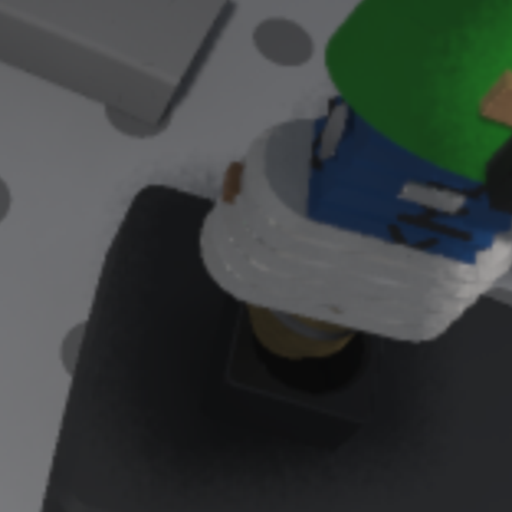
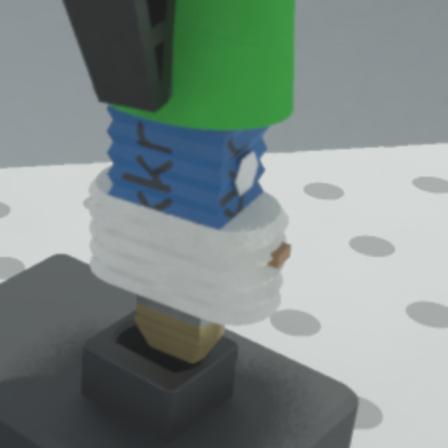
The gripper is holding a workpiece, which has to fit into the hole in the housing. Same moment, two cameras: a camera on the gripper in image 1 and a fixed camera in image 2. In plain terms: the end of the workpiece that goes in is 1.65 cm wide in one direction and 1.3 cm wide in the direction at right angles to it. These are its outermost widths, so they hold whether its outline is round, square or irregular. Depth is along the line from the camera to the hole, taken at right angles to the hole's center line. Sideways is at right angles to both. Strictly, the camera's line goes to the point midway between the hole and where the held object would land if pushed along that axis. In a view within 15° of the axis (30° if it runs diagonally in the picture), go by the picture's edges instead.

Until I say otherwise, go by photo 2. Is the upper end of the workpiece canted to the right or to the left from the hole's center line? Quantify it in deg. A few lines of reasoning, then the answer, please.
Lower end at (179, 346)
50 mm back along its center line: (187, 111)
If it were straight, that would be at (201, 106)
The difference has a component of 13.0 px to the left
At about 6.05 px/mm, that's 13.0 / 6.05 = 2.1 mm
Its upper end leans asin(2.1 / 50) = 2° that way, so its lower end points to the right
So: left, 2°
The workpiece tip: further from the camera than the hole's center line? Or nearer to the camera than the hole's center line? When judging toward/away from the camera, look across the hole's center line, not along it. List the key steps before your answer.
Photo 2: lower end at (179, 346), hole at (160, 343)
Photo 1: lower end at (288, 324), hole at (311, 335)
Let g be the gap along the axis, d the offset away from photo 2's camera, and s the offset to the right in photo 2
s ≈ 3.6 mm
In photo 2 it looks -0.1 mm out along the axis: 0.82 g + 0.57 d - 0.01 s = -0.1
In photo 1 it looks -3.7 mm across the axis (right is positive): 0.87 d - 0.5 s = -3.7
Solving: g = 1.4 mm, d = -2.2 mm
So: nearer
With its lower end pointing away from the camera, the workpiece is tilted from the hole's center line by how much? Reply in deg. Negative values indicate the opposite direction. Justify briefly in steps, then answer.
If it were straight, the workpiece would be seen about 55° from end-on
It's seen about 52° from end-on
Its upper end leans 55 - 52 = 3° nearer to the camera, so its lower end points further from the camera
So: 3
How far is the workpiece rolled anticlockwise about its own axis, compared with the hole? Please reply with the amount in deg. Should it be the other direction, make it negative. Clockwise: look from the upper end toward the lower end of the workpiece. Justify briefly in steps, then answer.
Across its lower end, its midline runs from (154, 336) to (204, 356)
Matched to the hole, that would run from (156, 334) to (203, 358)
So it's rolled about 6° anticlockwise
So: 6
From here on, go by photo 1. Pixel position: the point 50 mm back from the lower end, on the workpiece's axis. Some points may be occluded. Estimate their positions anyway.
(458, 117)
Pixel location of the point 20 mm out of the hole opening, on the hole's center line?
(368, 273)
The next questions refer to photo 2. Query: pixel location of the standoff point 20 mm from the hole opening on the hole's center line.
(167, 256)
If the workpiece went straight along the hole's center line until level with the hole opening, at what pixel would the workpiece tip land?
(178, 352)
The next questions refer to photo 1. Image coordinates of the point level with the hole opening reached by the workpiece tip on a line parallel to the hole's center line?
(284, 328)
